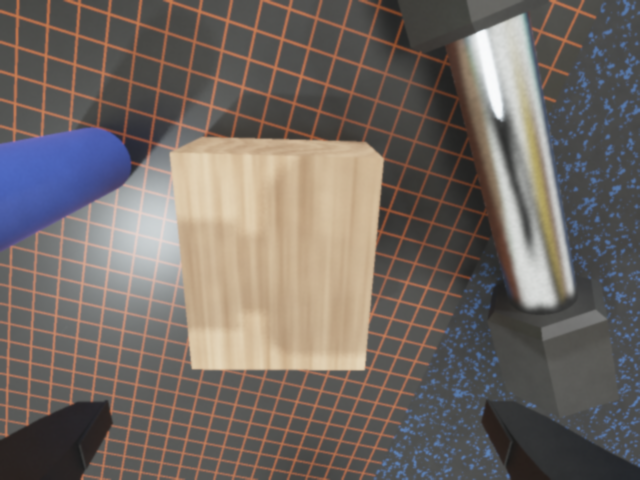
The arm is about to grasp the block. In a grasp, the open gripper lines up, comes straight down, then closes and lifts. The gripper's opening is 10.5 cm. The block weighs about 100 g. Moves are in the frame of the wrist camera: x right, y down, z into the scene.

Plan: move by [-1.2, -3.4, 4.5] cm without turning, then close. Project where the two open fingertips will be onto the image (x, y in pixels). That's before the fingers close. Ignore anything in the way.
[140, 274] and [406, 277]

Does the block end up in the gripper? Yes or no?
Yes

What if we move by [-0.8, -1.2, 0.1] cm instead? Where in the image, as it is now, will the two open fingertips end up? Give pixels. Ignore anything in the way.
[84, 367] and [454, 368]
